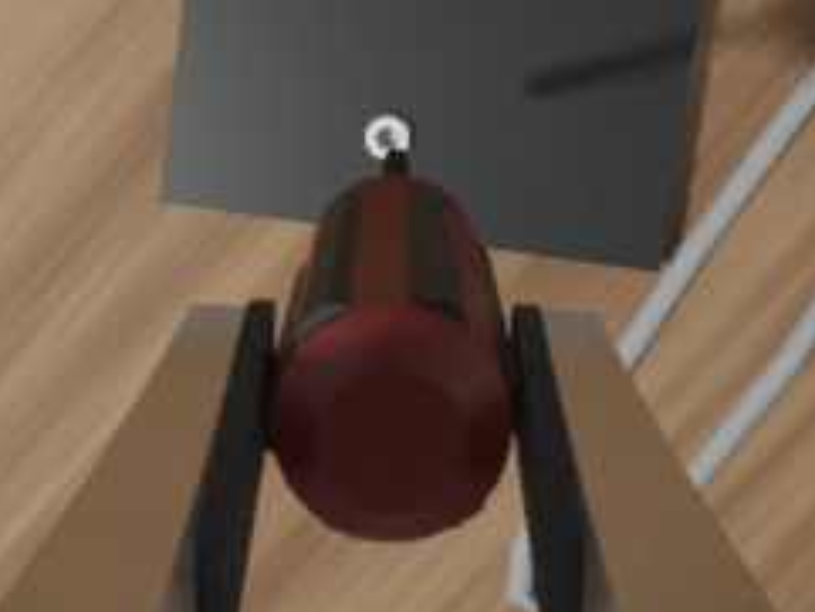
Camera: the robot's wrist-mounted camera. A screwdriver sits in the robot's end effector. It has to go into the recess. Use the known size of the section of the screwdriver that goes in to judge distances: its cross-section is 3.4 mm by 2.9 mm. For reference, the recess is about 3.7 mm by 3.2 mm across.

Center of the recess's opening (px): (387, 138)
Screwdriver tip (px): (395, 159)
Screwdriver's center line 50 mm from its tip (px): (394, 237)
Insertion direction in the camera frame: [0.05, -0.11, 0.99]
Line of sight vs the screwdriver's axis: 8.7°
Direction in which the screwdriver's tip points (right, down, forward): [0.01, -0.14, 0.99]
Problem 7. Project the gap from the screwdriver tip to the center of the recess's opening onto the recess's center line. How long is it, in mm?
Can't tell exactly when looking along the axis: probably 12 to 39 mm. A look from the side would settle it.
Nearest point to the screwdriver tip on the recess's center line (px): (374, 167)
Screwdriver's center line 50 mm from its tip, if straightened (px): (372, 222)
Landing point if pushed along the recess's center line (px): (406, 130)
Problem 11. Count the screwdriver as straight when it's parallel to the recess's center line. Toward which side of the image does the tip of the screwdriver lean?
Left
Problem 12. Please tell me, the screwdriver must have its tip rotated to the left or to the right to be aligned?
To the right.
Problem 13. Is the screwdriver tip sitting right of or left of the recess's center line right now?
Right
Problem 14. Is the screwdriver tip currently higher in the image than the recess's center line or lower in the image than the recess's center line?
Higher
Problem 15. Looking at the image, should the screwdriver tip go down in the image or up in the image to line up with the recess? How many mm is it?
Down, 1.1 mm
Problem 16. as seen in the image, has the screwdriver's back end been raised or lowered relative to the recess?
it's been lowered.
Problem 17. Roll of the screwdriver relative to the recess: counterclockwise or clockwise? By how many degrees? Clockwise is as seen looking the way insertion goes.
Unclear from this view: probably between 11.0° clockwise and 23.0° counterclockwise. A closer look or another angle would help.
